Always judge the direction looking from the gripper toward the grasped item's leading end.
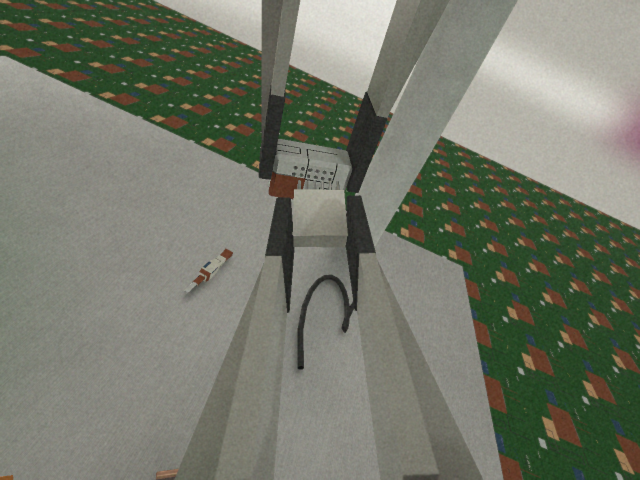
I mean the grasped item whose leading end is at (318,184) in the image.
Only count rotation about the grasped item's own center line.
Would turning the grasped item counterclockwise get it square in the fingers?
Yes
